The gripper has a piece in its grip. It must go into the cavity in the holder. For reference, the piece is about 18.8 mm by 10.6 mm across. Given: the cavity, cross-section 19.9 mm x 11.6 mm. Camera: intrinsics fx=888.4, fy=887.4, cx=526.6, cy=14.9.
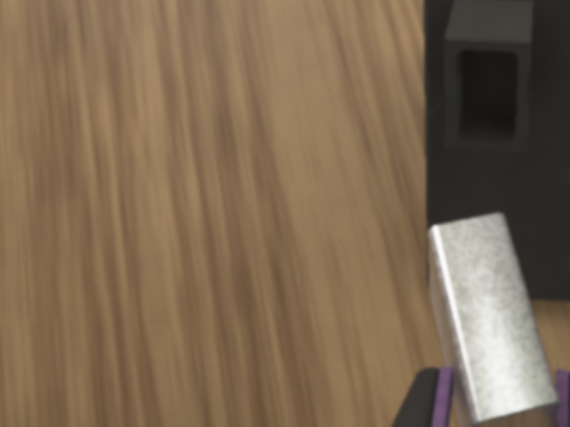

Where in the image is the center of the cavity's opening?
(486, 97)
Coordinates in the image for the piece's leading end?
(465, 254)
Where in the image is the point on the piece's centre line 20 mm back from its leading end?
(501, 394)
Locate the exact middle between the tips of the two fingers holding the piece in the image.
(504, 379)
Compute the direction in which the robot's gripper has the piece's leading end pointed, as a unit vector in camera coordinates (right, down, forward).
[-0.27, -0.69, 0.67]
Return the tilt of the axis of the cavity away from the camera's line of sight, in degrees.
29°
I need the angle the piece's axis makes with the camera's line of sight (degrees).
61°
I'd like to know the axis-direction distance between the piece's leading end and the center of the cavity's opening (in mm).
49.7 mm
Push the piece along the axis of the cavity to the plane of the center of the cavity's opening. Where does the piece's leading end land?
(487, 88)
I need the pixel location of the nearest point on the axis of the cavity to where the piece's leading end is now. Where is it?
(464, 265)
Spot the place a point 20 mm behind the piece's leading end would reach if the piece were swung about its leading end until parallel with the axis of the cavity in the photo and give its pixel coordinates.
(451, 362)
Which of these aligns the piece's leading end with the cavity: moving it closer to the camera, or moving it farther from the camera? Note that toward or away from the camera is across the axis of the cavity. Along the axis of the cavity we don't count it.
farther
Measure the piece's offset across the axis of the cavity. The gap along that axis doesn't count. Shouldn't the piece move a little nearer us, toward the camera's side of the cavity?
No
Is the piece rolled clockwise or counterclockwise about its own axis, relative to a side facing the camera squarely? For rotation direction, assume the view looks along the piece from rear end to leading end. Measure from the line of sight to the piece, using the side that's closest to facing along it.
clockwise
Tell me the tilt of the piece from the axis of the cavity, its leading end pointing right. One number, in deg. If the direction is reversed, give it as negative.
-20
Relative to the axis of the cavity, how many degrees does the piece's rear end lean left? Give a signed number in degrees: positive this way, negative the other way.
-20
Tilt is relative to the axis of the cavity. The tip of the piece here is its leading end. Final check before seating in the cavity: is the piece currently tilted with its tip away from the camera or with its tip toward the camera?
It is tilted with its tip 21° toward the camera.
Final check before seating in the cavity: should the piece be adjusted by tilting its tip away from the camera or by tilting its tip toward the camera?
It should be adjusted by tilting its tip 21° away from the camera.
